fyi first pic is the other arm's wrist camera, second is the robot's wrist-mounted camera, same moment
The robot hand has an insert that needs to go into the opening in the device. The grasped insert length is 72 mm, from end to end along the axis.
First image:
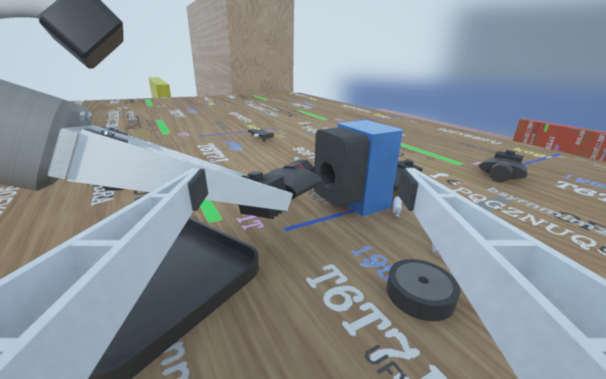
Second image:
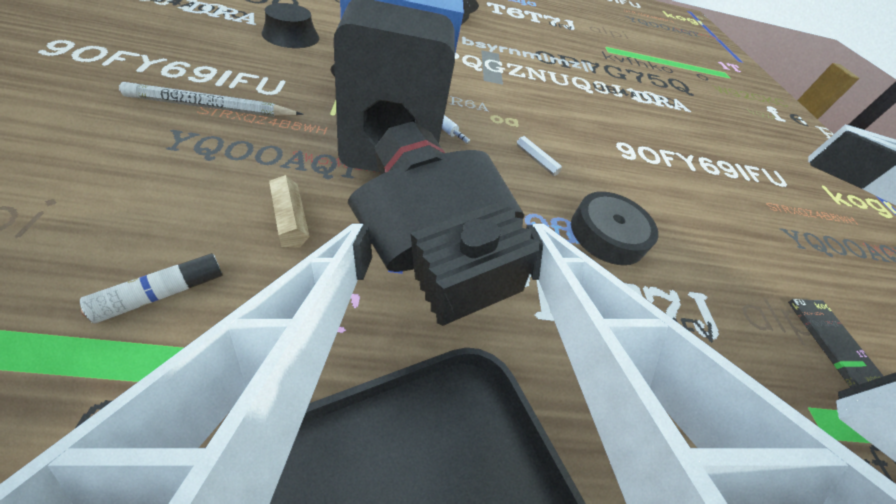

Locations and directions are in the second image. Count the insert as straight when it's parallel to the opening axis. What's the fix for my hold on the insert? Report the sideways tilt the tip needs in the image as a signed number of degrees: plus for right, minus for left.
26°
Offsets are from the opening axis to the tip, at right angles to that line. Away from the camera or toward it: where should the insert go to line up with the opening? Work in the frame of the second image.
Away from it
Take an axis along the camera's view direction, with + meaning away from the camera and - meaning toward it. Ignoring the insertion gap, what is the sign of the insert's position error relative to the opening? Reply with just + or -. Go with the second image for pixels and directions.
-
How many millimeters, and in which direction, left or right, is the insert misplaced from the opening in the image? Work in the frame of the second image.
7.3 mm, right
